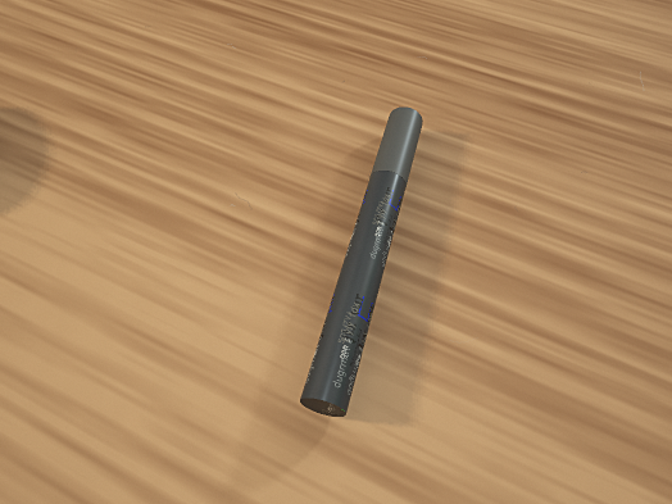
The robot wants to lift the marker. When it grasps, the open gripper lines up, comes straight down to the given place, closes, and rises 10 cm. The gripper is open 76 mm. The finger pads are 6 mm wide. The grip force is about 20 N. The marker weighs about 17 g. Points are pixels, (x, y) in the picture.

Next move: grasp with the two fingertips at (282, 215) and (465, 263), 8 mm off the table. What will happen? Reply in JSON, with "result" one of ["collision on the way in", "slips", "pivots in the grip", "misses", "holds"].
{"result": "holds"}
